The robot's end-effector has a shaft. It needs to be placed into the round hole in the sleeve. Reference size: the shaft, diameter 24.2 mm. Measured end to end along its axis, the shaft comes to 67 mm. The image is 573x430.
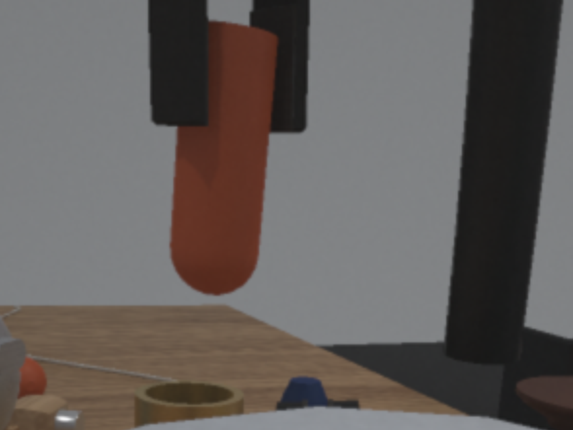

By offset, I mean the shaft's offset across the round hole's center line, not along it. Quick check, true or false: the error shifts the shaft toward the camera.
False

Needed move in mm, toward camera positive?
7.4 mm

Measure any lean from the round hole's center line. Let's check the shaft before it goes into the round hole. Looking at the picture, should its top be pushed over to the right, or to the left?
Left

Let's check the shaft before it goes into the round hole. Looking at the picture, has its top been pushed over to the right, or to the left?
Right

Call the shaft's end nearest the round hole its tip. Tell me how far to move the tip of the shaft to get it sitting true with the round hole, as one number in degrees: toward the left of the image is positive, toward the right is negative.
-3°

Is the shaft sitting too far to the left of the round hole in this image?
No

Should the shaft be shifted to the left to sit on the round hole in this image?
Yes
